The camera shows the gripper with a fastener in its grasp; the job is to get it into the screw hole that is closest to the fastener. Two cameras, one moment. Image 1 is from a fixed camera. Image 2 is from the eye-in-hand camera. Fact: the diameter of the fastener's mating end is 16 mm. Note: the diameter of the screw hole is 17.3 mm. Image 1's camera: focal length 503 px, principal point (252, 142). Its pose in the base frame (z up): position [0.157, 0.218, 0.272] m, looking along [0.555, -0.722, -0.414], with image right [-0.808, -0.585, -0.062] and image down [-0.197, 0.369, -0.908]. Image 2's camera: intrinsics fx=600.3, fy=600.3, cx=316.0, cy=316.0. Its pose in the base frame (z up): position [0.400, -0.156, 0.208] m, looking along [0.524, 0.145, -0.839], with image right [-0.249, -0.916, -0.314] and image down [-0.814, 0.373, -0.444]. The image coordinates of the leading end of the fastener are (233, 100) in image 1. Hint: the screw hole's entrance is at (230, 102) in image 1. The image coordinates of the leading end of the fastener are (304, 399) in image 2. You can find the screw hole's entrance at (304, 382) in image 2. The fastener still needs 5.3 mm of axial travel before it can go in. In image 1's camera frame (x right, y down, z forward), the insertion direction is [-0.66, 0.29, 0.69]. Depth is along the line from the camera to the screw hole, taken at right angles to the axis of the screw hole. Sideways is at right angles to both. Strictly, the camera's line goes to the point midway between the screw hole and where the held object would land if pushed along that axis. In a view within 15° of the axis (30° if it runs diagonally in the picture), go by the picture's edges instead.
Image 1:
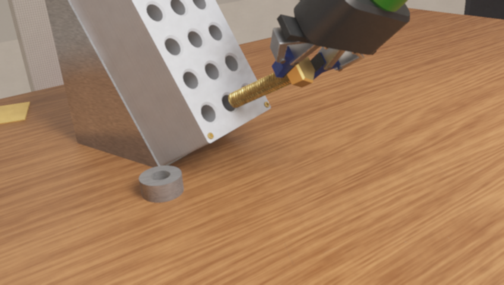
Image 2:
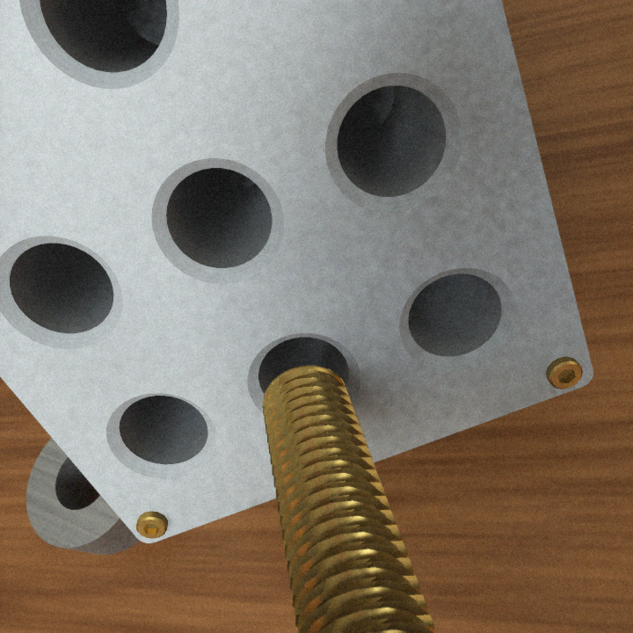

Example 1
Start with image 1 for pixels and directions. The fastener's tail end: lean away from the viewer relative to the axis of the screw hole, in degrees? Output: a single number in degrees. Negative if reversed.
6
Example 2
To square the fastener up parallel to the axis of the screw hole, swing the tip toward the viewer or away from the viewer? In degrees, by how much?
6° away
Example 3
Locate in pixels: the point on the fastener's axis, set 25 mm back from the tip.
(253, 91)
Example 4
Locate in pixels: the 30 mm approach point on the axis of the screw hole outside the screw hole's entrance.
(250, 91)
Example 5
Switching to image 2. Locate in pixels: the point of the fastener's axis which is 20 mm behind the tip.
(325, 478)
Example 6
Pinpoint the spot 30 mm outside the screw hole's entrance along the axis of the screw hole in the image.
(311, 500)
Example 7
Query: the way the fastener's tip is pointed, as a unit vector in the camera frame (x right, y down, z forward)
[-0.17, -0.48, 0.86]
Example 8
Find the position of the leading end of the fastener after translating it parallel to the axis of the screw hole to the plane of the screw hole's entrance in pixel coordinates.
(303, 382)
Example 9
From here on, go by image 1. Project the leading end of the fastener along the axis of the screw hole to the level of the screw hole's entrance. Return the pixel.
(230, 102)
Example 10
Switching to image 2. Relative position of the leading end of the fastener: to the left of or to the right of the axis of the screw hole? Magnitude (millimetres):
0.1 mm left
